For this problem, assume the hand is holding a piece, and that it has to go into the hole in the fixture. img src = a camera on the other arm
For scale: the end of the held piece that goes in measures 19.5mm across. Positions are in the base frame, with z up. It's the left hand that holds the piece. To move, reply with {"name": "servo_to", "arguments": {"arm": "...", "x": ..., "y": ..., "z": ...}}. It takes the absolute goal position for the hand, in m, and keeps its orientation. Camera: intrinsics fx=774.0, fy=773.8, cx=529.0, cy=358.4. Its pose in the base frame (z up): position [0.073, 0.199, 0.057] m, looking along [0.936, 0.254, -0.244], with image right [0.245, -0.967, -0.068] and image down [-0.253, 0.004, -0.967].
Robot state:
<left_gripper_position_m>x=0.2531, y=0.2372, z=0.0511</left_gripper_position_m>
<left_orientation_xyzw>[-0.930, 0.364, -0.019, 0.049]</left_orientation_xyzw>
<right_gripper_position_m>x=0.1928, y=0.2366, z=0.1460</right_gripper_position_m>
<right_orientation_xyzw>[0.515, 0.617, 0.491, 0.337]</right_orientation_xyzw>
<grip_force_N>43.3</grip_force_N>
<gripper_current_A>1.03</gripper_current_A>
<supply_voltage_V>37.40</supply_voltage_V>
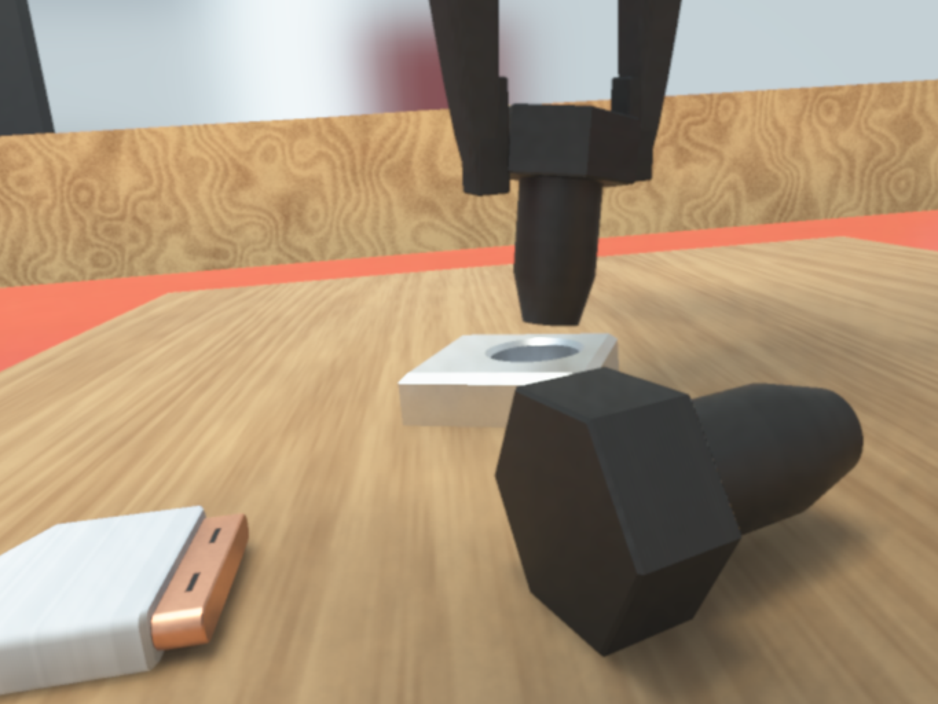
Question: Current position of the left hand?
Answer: x=0.2531, y=0.2372, z=0.0511

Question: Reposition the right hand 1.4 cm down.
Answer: {"name": "servo_to", "arguments": {"arm": "right", "x": 0.1928, "y": 0.2366, "z": 0.1320}}
